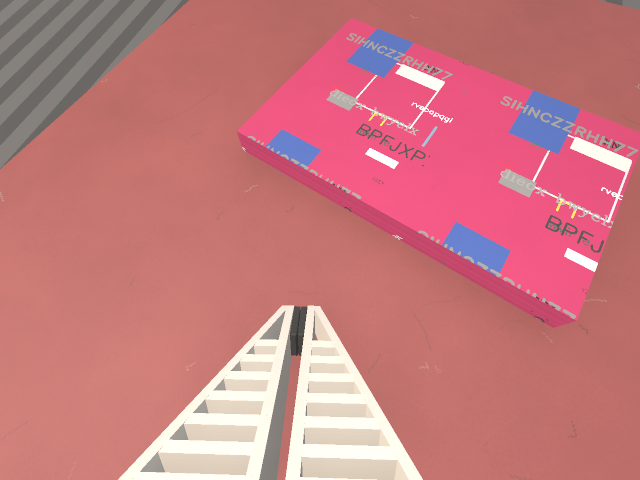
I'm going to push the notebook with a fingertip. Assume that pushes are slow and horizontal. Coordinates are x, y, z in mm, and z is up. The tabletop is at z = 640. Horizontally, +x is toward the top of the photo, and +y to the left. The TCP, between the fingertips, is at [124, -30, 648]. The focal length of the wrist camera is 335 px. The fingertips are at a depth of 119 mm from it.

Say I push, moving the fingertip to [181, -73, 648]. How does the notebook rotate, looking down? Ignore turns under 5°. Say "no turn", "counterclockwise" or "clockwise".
no turn

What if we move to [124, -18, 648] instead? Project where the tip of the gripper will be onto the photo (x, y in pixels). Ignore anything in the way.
[268, 316]

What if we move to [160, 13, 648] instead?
[199, 226]

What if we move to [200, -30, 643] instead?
[306, 155]

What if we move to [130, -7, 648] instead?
[240, 299]

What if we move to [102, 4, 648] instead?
[198, 383]
